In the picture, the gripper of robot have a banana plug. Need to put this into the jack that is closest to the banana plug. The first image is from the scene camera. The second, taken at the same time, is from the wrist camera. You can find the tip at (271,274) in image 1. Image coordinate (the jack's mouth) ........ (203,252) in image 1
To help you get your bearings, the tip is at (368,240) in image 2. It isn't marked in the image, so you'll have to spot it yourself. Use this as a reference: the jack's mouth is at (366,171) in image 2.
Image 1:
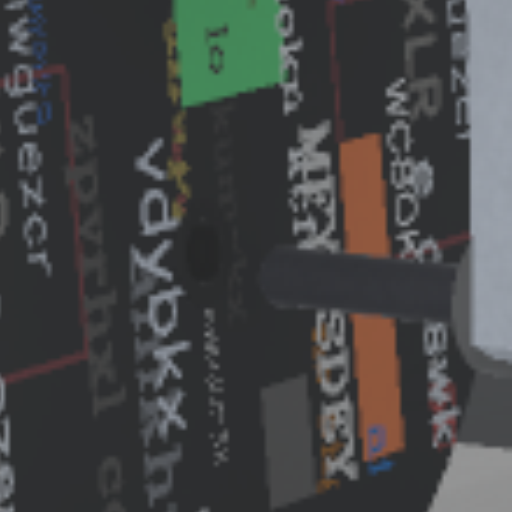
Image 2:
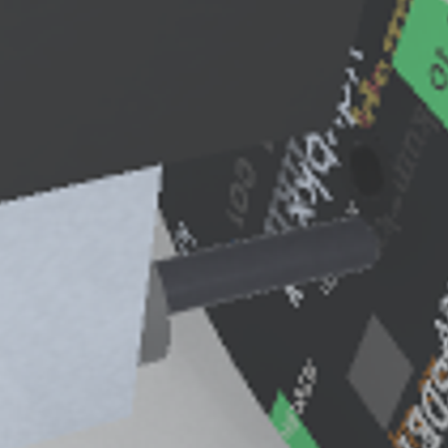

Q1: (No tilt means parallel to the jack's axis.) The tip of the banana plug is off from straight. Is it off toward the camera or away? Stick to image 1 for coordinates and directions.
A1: away

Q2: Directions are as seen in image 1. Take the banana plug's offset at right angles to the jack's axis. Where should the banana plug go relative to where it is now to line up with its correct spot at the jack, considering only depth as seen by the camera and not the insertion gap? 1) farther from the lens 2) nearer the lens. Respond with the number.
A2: 2

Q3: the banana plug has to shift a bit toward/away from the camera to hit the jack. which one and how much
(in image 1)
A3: toward, 5.0 mm

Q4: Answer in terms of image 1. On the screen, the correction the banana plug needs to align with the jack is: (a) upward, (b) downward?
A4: (a) upward

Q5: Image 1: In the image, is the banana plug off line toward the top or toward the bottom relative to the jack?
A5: Toward the bottom
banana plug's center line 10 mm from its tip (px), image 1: (394,287)
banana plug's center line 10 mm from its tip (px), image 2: (245,268)
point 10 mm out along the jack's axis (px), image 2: (251,197)
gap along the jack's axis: 2.2 mm
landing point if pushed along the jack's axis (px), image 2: (393,234)
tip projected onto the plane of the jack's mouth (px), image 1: (243,274)
